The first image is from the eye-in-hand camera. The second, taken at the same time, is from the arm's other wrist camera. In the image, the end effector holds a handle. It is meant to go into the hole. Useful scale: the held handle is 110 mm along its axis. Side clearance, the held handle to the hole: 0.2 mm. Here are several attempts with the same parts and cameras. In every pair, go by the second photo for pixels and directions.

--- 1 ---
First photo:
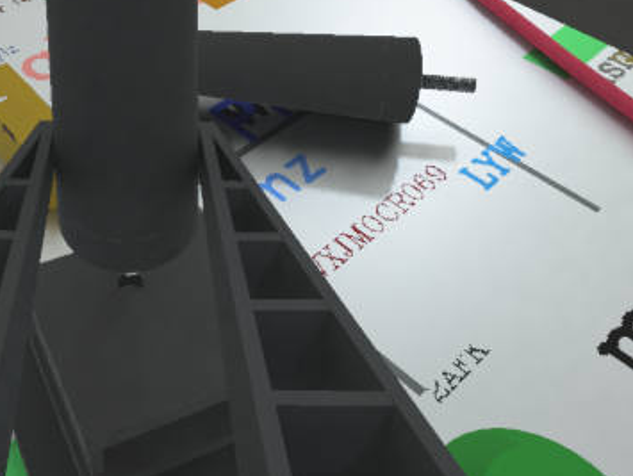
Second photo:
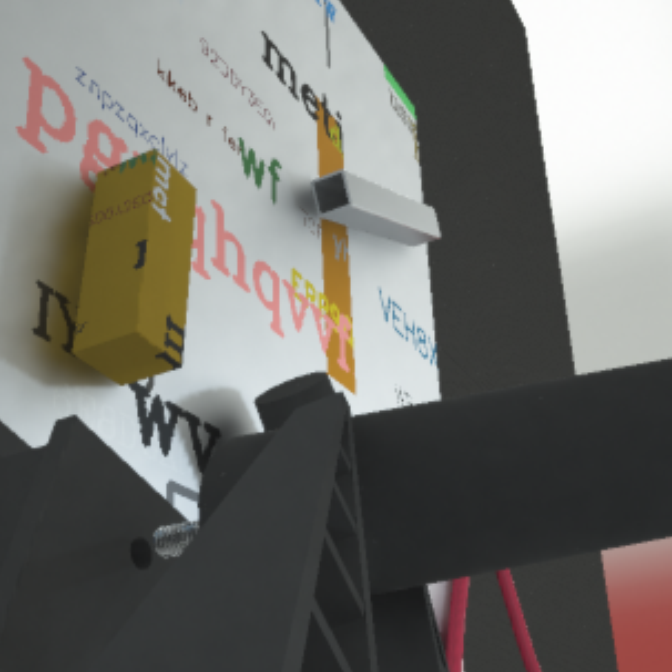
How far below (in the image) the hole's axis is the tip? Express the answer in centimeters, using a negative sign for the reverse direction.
-0.12
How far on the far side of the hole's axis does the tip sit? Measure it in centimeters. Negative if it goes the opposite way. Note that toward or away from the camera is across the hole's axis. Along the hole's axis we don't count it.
0.18
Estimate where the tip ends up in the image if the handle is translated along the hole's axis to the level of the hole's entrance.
(145, 546)

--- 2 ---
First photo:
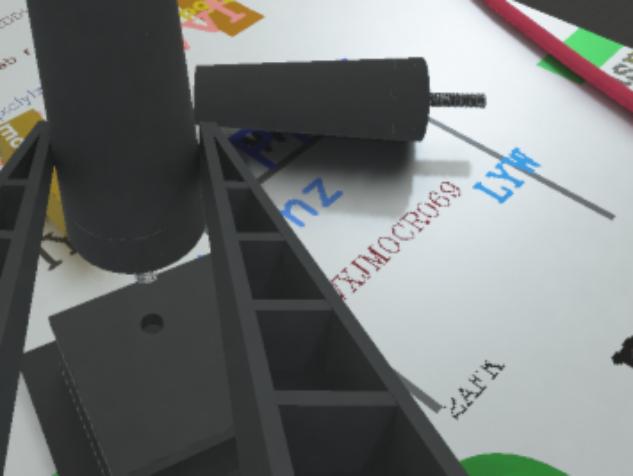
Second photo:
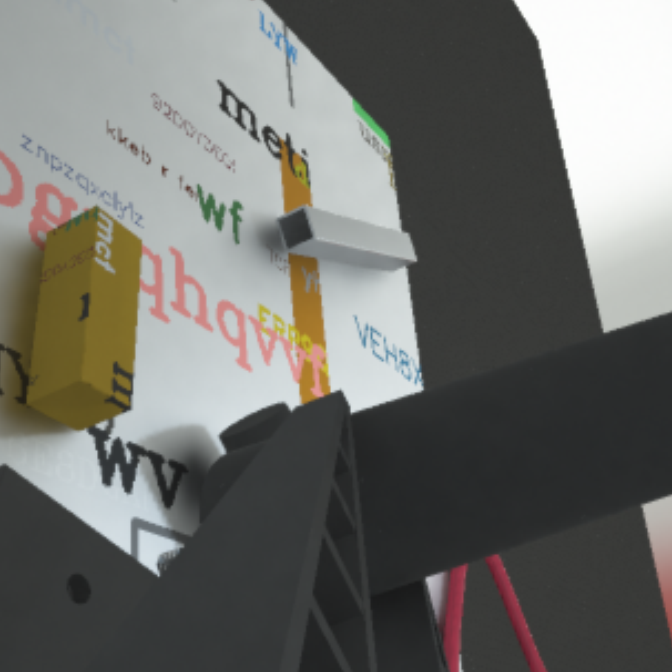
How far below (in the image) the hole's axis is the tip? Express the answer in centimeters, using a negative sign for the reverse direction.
0.13
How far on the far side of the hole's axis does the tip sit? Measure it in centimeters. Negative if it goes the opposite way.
-0.27
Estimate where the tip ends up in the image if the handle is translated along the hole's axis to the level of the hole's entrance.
(71, 597)

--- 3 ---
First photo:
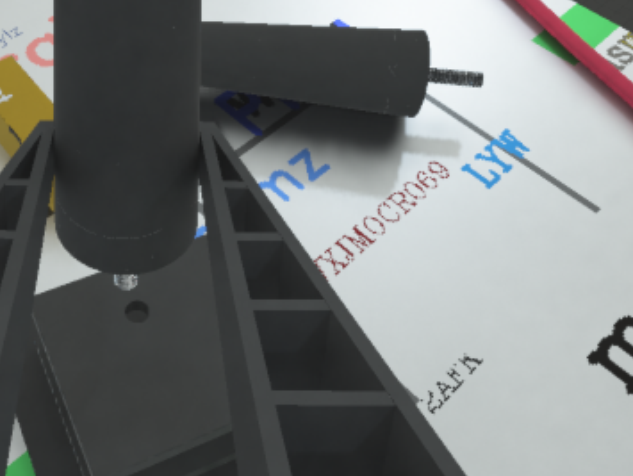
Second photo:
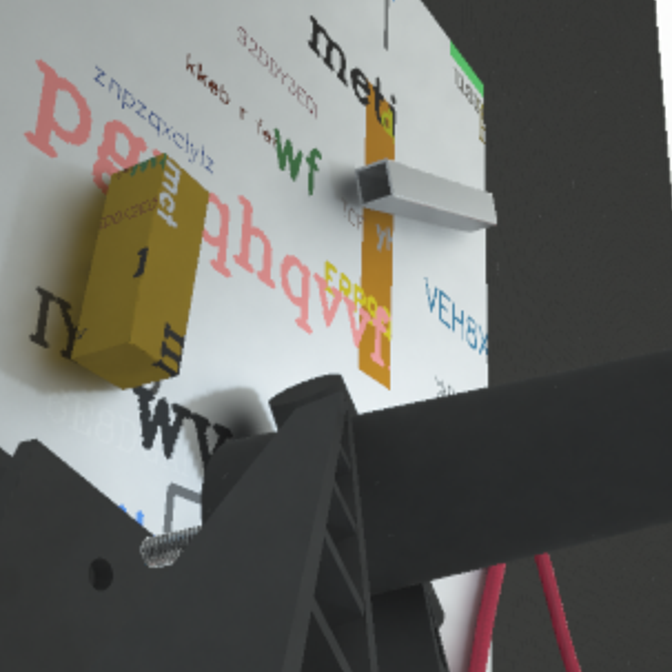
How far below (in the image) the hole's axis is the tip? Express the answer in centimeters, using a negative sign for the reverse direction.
-0.28
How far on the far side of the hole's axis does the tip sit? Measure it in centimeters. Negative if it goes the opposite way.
-0.12
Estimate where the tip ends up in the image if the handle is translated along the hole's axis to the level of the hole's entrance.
(94, 560)
